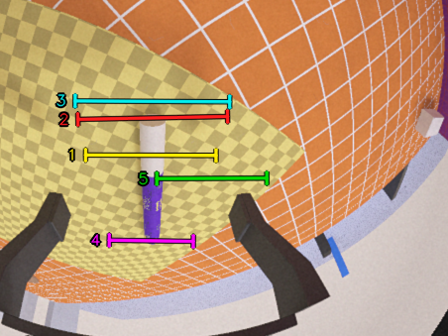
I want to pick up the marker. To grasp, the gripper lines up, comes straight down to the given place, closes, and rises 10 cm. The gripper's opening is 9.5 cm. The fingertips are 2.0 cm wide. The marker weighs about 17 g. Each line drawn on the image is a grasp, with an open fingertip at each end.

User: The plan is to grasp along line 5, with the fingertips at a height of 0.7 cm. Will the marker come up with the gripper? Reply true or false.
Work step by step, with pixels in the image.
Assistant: Open fingertips: (156, 178) and (266, 178)
Way in: a finger hits the marker at (152, 195).
Answer: false
